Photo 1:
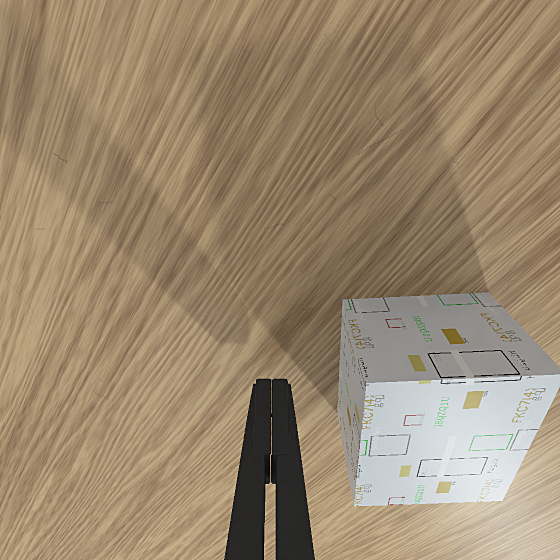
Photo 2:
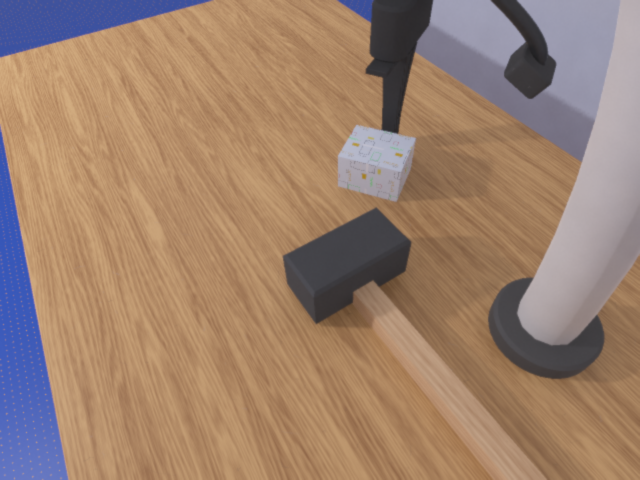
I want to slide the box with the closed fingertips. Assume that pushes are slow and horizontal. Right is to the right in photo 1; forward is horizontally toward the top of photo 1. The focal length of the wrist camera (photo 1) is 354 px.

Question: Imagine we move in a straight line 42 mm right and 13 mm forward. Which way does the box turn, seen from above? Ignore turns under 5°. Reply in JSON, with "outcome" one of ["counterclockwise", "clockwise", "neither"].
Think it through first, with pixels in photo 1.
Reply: The push goes from [271, 393] to [370, 370].
In photo 1, it goes mostly right.
The center of mass is at [421, 399]. Projected to the push's height, it's at [414, 383].
The push's line passes above the center of mass.
Pushing right, above the center of mass, turns it clockwise.
Answer: {"outcome": "clockwise"}

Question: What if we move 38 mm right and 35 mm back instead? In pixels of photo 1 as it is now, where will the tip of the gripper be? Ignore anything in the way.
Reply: [349, 442]

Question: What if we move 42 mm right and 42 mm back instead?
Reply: [355, 451]
